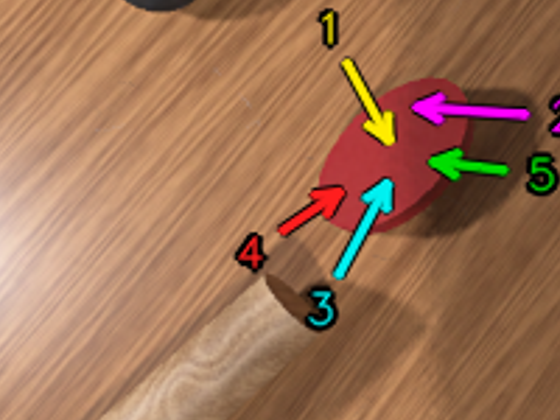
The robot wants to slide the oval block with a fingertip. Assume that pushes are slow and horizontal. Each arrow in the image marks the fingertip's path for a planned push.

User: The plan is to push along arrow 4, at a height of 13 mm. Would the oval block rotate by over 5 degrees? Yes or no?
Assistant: No
